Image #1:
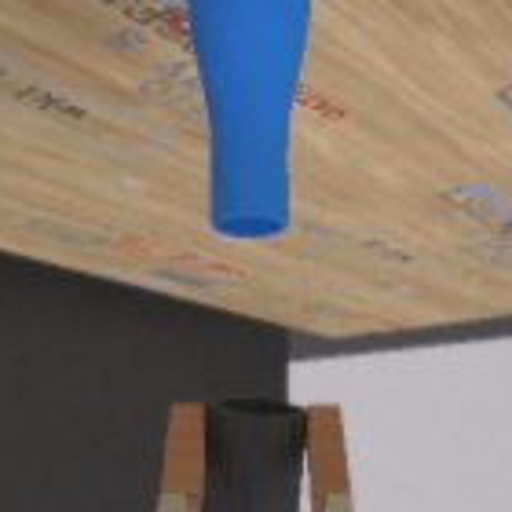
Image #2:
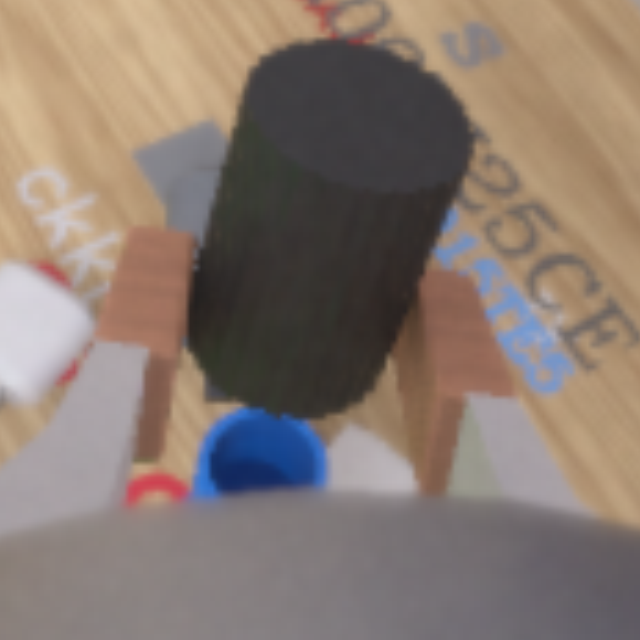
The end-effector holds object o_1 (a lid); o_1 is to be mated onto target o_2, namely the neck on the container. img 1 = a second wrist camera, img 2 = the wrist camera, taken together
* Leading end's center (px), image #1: [258, 406]
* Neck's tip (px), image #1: [249, 227]
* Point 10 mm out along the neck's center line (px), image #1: [249, 275]
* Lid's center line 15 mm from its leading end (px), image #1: [251, 480]
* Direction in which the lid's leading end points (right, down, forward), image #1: [0.08, -0.98, -0.18]
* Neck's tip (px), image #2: [263, 466]
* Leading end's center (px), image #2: [284, 337]
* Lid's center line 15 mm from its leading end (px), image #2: [322, 226]
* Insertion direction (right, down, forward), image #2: [-0.13, 0.55, 0.83]
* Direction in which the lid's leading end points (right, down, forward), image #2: [-0.24, 0.75, 0.62]
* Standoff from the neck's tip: 36.6 mm
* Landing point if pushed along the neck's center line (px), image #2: [247, 470]
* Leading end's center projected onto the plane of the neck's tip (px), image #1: [258, 225]
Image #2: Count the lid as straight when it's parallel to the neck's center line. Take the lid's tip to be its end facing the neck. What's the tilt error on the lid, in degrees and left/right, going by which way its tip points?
2° left
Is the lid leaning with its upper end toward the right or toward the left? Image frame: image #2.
Its upper end is leaning toward the right.
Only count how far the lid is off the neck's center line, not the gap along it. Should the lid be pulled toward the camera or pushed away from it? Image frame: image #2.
pushed
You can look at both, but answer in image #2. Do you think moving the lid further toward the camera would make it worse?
Yes
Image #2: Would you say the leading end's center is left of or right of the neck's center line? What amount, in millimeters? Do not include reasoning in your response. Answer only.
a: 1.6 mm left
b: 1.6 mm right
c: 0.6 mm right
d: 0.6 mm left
a
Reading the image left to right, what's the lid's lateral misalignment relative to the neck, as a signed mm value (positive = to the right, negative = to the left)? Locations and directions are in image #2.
-1.6 mm
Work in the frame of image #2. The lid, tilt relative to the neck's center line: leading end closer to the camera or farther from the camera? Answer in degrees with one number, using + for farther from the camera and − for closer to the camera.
-18
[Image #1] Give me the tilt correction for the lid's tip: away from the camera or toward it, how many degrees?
Away from the camera, 17°
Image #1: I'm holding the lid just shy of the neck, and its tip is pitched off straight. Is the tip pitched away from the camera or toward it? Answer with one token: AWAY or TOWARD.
TOWARD
